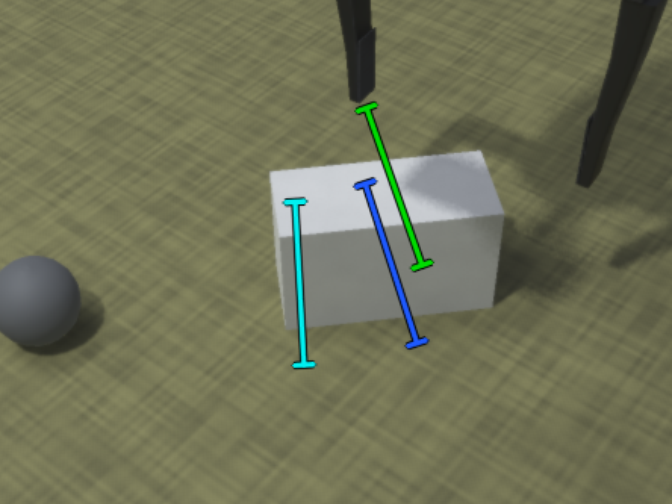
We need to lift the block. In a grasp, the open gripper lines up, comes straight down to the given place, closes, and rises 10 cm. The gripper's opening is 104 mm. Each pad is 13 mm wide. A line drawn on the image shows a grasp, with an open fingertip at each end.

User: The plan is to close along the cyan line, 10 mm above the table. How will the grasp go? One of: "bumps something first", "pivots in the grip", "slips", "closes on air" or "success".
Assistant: success
